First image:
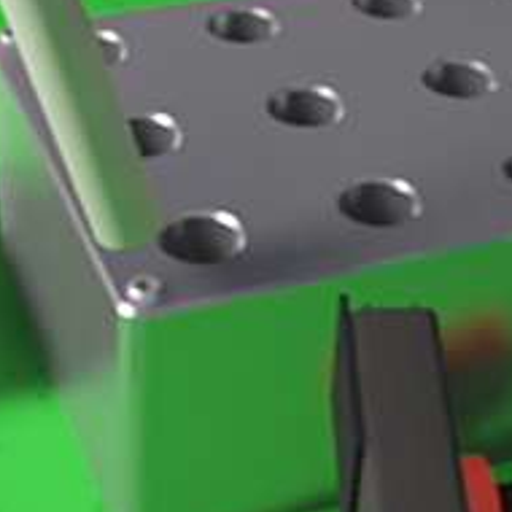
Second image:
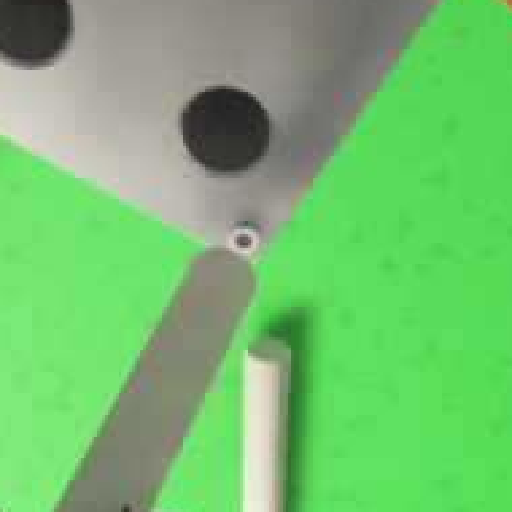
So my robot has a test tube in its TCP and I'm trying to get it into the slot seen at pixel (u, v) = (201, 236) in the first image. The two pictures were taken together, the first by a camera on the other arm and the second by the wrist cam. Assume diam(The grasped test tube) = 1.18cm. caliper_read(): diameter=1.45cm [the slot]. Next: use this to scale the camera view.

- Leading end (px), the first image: [131, 231]
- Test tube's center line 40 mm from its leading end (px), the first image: [49, 21]
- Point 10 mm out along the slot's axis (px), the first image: [202, 191]
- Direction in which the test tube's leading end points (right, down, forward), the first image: [0.29, 0.80, 0.52]
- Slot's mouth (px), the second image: [226, 133]
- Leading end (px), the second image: [225, 273]
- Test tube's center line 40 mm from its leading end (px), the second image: [135, 448]
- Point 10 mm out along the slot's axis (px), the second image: [223, 161]
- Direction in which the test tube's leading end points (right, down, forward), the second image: [0.29, -0.74, 0.61]
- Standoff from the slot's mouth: 12 mm
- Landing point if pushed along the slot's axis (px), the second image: [227, 237]
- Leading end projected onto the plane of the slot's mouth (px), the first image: [131, 286]

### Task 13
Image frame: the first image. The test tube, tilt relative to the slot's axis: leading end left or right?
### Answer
Right

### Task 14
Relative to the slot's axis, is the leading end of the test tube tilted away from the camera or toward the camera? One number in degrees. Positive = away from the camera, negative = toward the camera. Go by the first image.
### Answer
-5

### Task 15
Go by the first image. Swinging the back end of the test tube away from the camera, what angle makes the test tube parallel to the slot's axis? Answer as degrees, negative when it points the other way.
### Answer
-5

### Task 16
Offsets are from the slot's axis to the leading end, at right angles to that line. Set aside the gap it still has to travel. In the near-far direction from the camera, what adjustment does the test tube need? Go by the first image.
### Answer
Move it farther from the camera.

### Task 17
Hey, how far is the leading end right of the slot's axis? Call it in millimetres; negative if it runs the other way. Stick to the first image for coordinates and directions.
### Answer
-12

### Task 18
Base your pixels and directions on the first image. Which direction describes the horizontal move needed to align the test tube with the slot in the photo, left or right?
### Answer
Right
